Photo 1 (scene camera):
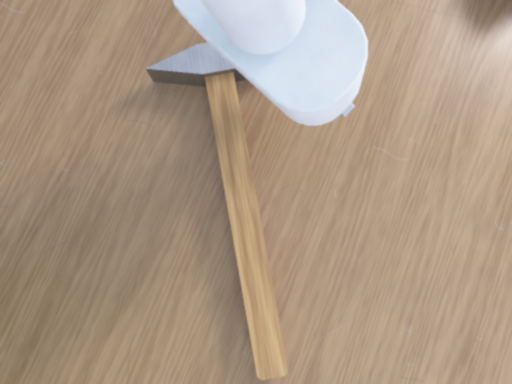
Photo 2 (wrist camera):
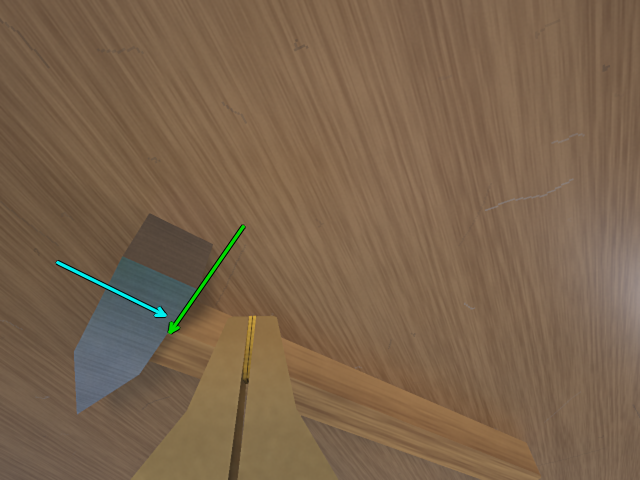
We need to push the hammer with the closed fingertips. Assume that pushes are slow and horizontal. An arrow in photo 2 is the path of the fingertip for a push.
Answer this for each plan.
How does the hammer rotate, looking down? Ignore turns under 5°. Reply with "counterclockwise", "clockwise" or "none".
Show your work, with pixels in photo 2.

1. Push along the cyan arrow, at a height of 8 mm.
Center of mass: (174, 331)
Path: (57, 262) to (164, 315)
Looking along the push, its line passes 1 mm left of the center of mass.
That leaves almost no lever to turn it.
Answer: none
